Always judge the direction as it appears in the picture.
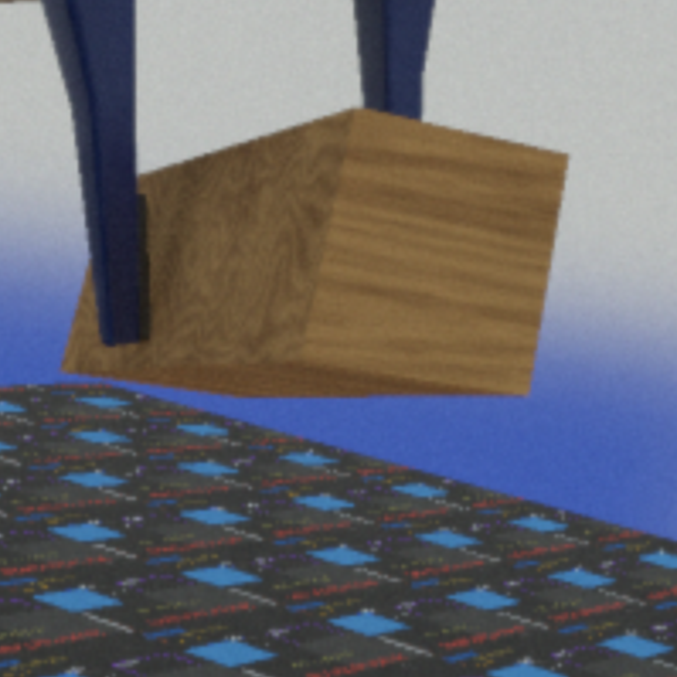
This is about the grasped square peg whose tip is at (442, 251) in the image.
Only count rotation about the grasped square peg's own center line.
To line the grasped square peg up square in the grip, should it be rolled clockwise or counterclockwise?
counterclockwise
